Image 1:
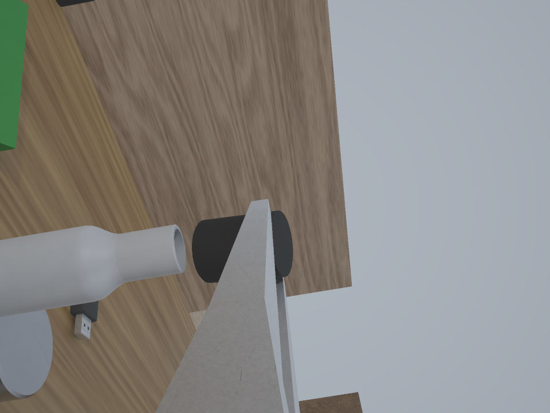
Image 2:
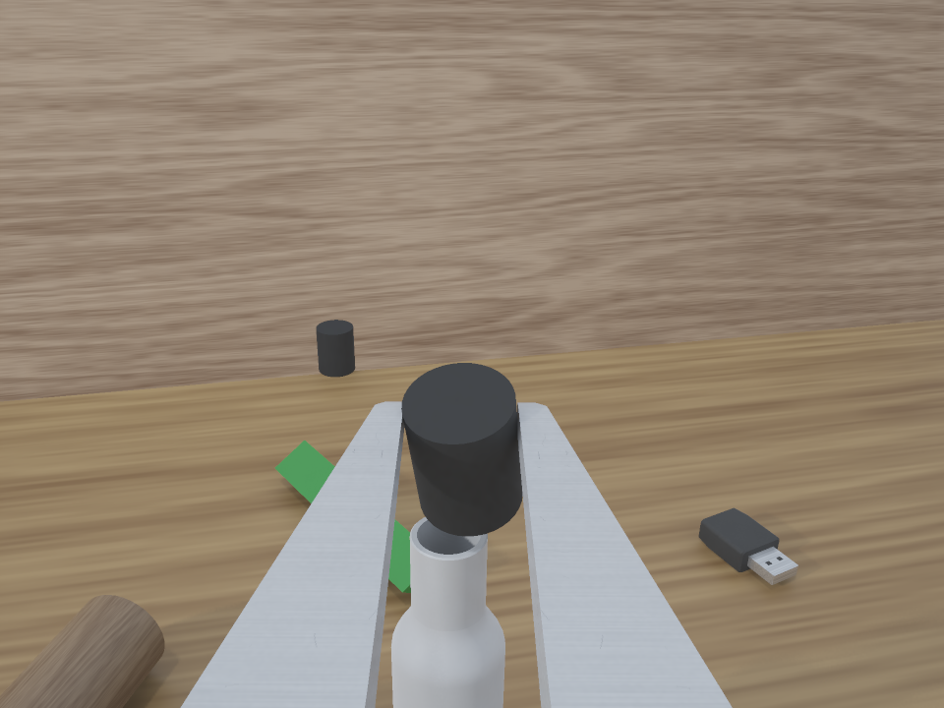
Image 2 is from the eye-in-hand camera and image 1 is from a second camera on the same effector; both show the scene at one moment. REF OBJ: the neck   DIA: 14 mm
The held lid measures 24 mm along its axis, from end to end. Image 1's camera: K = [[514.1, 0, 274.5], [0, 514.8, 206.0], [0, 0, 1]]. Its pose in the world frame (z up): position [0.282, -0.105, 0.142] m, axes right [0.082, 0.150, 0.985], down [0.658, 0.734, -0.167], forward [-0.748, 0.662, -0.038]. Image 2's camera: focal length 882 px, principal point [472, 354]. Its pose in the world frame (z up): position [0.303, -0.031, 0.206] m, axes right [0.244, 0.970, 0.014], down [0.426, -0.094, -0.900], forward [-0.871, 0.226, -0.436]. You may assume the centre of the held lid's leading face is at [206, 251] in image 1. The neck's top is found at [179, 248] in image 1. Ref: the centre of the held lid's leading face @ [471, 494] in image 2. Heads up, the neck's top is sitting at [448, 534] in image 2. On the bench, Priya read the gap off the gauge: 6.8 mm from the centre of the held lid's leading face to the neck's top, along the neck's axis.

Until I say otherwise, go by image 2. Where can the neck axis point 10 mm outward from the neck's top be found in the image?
[448, 487]
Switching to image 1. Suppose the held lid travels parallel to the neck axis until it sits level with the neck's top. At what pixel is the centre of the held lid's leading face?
[184, 255]
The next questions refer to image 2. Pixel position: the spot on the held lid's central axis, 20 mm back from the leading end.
[460, 417]
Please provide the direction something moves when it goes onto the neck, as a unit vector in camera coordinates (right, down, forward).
[-0.01, 0.90, 0.44]
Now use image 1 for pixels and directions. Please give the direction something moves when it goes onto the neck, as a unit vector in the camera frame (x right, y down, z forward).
[-0.99, 0.17, 0.04]
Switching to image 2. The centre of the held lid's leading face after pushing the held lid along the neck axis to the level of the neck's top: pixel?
[470, 525]
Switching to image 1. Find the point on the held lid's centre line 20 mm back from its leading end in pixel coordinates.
[270, 244]
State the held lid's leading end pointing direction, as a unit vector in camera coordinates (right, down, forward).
[-0.94, 0.12, 0.33]
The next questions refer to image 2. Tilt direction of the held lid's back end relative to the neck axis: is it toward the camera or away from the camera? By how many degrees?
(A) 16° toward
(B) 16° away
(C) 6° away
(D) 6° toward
A
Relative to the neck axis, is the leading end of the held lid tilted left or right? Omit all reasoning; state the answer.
Right
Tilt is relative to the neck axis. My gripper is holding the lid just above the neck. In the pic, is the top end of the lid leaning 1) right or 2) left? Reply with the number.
2
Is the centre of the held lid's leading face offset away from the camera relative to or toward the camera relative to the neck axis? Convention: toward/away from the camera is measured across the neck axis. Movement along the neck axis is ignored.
Away
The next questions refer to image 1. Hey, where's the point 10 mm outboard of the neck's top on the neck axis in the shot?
[214, 242]
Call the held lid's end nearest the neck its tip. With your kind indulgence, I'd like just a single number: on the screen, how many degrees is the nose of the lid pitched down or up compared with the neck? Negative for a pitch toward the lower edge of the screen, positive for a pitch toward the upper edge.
+3°
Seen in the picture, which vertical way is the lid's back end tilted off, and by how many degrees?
Down, 3°
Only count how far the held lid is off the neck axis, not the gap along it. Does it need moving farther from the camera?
No.
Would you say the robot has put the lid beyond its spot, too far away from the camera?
Yes
